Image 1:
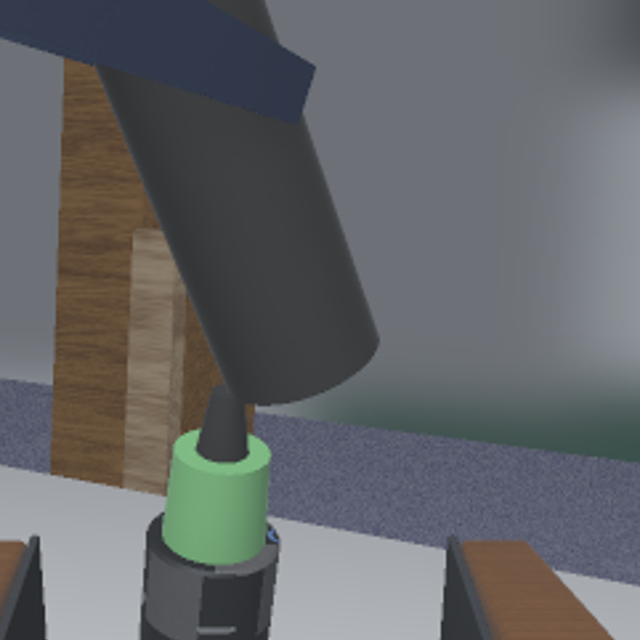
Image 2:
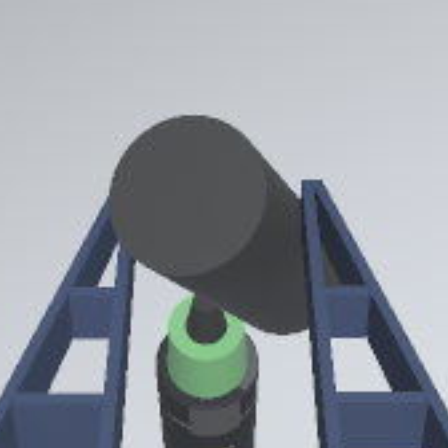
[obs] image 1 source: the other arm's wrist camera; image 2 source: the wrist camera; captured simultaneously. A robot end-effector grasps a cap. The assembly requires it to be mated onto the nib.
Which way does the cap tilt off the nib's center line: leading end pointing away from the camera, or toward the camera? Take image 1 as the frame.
Away
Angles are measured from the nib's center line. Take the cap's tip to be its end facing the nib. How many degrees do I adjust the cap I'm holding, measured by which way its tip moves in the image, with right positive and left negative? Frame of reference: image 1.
-25°
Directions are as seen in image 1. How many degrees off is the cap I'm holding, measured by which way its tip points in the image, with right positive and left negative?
25°
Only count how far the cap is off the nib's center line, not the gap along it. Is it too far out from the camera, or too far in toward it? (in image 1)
Too far in toward the camera, 10 mm.
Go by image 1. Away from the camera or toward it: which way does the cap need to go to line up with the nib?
away
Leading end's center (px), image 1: (302, 362)
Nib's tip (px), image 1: (228, 391)
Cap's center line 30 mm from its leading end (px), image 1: (224, 153)
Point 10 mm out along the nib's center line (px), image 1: (234, 327)
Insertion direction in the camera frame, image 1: [-0.09, 0.93, 0.36]
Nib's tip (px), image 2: (205, 300)
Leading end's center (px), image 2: (284, 274)
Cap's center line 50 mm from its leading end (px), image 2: (203, 208)
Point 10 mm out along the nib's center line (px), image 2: (205, 271)
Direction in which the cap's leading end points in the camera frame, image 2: [0.26, 0.24, 0.93]
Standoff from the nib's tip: 0.010 m
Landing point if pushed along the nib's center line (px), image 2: (282, 302)
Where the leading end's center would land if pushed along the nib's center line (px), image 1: (294, 429)
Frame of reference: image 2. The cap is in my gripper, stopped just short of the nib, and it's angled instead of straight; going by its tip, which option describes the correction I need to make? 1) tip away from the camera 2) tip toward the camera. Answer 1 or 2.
2
